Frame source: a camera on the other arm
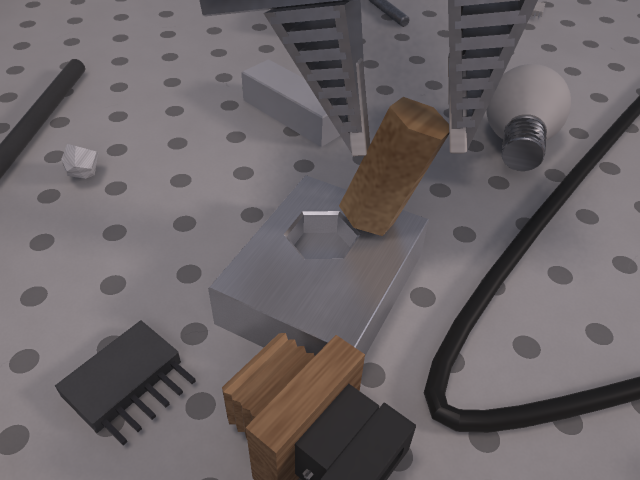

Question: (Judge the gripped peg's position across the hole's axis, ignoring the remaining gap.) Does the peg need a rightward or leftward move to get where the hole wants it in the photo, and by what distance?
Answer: Leftward, 15 mm

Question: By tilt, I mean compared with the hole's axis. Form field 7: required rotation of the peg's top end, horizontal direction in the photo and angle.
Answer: Left, 18°

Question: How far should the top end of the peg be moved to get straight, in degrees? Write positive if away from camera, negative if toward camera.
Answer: -4°

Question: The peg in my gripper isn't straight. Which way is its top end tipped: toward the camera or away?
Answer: Away from the camera.

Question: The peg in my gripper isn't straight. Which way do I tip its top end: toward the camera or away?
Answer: Toward the camera.

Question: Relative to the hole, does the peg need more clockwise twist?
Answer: No.

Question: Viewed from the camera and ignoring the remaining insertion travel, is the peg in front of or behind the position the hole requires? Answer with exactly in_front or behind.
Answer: behind

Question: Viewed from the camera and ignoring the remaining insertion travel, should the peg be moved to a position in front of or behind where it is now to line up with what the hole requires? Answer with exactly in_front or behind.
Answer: in_front
